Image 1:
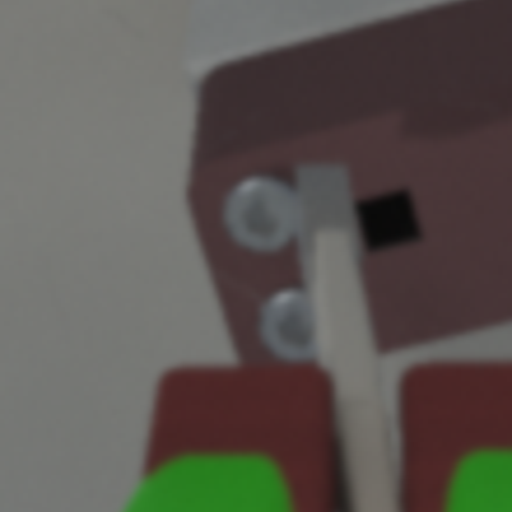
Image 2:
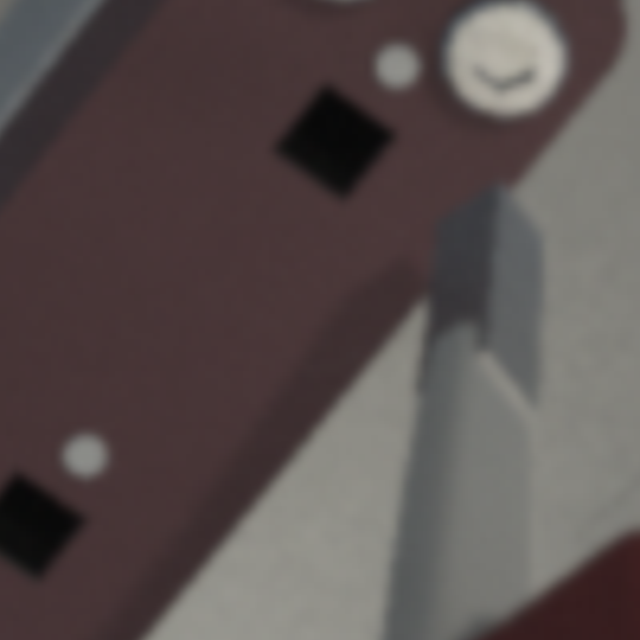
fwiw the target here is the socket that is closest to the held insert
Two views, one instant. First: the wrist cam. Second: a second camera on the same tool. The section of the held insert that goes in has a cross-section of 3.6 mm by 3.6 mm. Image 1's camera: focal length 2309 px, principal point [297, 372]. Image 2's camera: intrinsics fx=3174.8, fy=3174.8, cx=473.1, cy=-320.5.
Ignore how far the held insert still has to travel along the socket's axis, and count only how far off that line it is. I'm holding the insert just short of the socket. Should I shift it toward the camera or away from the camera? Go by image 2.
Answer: I should shift it toward the camera.
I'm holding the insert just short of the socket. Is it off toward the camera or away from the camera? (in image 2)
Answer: It's off away from the camera.
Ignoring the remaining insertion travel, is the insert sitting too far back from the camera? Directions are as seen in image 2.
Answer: Yes.
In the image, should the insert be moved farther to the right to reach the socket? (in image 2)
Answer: No
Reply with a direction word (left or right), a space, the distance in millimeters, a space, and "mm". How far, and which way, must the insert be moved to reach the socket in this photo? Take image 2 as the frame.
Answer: left 8 mm
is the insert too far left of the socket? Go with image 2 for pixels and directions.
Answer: no
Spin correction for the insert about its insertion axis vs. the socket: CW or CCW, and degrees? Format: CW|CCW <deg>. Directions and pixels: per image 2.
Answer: CCW 16.8
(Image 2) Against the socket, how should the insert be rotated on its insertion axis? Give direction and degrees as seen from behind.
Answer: Anticlockwise 16.8°
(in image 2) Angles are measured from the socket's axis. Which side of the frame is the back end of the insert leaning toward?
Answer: Left
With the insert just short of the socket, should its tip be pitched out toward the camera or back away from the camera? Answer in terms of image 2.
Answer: Back away from the camera
